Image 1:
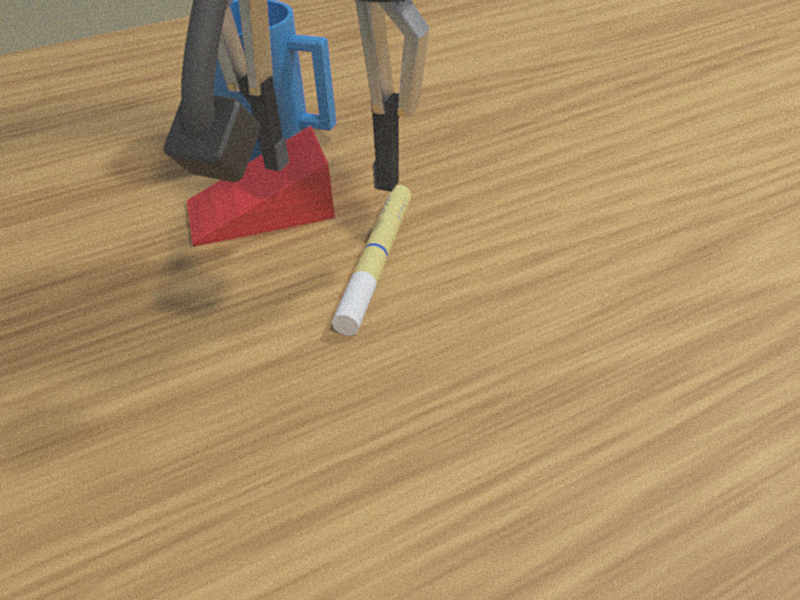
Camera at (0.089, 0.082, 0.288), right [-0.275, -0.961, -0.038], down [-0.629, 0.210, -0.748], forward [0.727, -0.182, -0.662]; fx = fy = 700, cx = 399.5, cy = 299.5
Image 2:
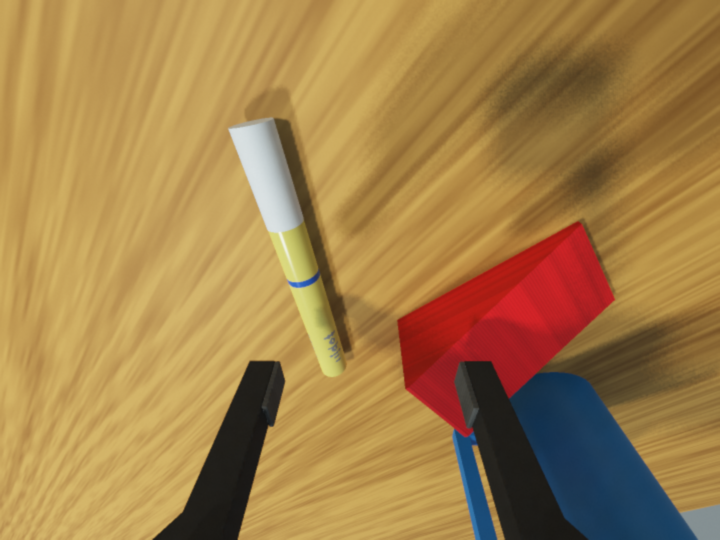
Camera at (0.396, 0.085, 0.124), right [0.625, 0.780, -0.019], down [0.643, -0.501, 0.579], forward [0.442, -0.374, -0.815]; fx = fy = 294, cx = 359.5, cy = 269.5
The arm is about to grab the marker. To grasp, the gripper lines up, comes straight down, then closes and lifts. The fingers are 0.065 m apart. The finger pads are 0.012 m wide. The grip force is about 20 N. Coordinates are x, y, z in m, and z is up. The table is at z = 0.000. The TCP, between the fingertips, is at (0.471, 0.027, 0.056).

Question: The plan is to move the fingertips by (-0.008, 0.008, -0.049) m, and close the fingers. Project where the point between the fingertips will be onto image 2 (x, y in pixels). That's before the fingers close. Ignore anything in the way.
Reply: (371, 270)

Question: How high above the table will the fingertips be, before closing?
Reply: 0.007 m

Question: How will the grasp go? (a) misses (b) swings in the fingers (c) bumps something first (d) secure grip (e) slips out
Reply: c

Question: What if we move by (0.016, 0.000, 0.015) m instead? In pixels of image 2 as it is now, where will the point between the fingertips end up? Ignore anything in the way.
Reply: (396, 428)

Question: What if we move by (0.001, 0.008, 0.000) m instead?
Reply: (387, 364)

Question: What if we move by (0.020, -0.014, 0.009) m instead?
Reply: (372, 429)
